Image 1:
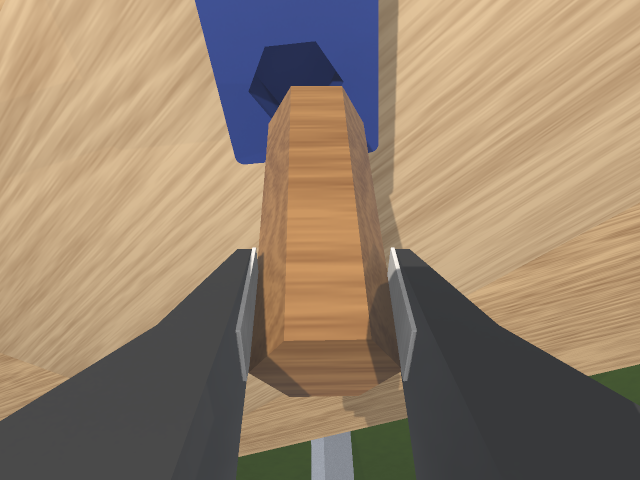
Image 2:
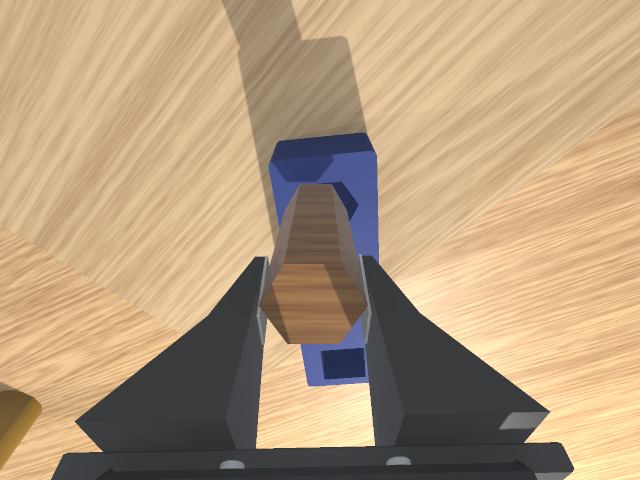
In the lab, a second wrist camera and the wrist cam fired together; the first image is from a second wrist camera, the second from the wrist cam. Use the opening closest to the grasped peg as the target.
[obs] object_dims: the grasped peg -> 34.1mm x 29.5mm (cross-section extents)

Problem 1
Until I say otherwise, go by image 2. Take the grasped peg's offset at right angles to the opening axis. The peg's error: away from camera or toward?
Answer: Toward the camera.
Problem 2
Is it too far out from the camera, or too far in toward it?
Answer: Too far in toward the camera, 7 mm.
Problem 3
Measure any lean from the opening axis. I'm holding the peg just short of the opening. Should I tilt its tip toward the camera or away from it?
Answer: Toward the camera.
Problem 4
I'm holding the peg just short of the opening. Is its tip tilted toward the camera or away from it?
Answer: Away from the camera.
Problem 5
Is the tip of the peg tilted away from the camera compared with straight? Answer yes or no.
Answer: yes
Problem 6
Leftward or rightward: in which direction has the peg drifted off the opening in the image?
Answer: Leftward
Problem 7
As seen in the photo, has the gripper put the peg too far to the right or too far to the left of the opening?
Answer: It has put it too far to the left.
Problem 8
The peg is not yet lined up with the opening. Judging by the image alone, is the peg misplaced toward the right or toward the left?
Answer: Toward the left
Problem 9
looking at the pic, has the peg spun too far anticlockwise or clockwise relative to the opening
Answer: clockwise
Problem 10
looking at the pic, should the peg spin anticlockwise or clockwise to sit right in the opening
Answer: anticlockwise
